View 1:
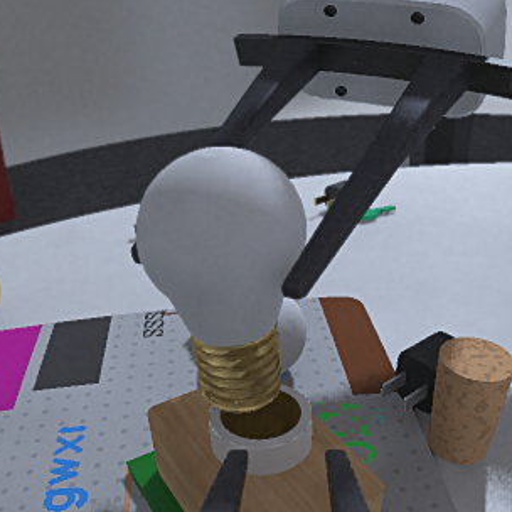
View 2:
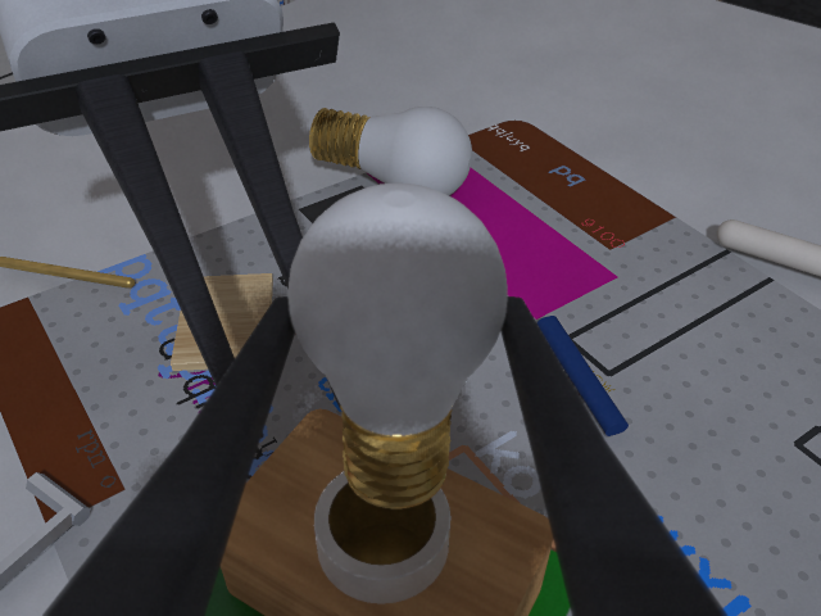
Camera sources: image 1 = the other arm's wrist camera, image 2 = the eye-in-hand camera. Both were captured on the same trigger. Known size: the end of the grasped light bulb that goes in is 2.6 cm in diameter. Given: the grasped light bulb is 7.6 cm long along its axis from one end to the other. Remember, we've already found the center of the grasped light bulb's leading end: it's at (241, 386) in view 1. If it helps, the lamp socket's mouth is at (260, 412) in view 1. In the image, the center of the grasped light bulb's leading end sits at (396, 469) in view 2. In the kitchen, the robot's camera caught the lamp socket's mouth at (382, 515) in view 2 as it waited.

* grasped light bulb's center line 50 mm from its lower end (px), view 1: (222, 245)
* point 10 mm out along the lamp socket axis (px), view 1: (259, 388)
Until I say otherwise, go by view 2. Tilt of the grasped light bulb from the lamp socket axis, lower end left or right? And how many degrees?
left, 1°
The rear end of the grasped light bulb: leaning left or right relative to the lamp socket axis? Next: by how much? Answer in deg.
right, 1°
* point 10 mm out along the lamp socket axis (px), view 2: (381, 493)
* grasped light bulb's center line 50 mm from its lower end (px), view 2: (397, 309)
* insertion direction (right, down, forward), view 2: [-0.01, 0.73, 0.68]
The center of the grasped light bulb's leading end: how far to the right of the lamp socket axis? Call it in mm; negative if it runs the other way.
+4
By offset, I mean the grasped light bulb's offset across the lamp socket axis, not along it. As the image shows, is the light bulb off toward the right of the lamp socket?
Yes
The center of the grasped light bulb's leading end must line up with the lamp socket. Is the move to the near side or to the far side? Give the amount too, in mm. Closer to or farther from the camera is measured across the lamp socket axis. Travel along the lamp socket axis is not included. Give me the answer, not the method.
near side, 5 mm
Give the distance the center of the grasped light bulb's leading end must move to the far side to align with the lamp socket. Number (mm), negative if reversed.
-5
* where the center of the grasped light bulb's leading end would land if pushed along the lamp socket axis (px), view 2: (396, 498)
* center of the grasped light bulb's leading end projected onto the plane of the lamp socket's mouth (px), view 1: (243, 418)
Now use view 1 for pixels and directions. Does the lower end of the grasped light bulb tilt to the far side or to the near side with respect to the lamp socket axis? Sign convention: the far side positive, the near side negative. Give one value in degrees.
+4
